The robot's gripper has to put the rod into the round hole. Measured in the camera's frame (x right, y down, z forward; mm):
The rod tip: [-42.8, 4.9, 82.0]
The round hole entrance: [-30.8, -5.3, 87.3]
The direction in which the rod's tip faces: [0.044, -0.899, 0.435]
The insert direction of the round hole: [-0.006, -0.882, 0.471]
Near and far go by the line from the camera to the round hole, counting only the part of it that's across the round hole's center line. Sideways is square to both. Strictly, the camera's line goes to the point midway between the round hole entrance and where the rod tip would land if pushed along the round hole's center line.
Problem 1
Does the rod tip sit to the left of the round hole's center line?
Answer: yes
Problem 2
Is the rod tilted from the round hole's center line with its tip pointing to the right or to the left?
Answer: right
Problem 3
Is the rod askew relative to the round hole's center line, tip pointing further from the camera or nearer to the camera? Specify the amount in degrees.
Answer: 3° nearer
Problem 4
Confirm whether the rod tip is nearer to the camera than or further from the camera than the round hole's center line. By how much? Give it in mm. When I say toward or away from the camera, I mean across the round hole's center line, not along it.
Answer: 5 mm further
